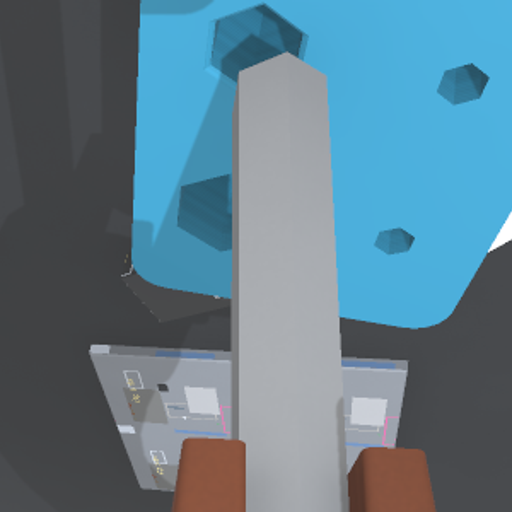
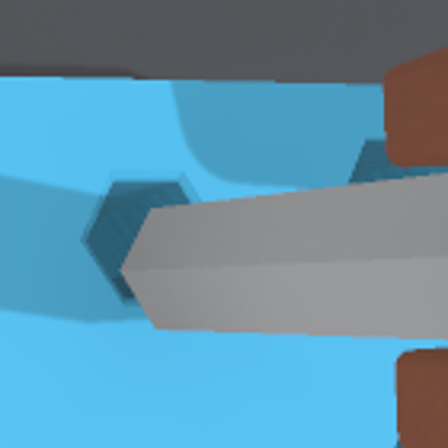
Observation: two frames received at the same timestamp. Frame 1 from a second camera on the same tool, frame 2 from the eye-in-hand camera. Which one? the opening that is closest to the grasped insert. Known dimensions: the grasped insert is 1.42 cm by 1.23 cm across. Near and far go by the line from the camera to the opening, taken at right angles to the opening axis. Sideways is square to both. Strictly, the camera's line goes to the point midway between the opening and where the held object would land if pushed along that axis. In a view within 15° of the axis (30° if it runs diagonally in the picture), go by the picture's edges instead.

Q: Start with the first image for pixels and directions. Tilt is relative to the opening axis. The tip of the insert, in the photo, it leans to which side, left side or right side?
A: left
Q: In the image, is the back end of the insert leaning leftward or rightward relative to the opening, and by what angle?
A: Rightward, 8°
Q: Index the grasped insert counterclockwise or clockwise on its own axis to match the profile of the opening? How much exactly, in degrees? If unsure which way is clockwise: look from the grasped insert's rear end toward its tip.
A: 0°
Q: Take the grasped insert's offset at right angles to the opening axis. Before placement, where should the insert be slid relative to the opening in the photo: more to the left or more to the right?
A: It should be slid more to the left.
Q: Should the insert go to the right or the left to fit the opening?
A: It should go to the left.
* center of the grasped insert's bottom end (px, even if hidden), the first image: (278, 92)
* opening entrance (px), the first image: (254, 53)
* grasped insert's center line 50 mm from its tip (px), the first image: (285, 392)
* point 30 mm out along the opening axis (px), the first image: (224, 210)
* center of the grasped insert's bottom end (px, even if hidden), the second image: (183, 268)
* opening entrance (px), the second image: (153, 237)
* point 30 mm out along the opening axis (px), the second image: (281, 180)
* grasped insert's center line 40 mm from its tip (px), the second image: (383, 259)
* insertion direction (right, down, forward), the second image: [-0.52, 0.16, 0.84]
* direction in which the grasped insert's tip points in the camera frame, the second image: [-0.53, 0.02, 0.85]
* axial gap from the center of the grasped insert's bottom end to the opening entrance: 7 mm
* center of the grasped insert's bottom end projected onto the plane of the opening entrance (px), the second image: (157, 278)
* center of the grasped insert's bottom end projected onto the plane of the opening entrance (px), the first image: (284, 58)
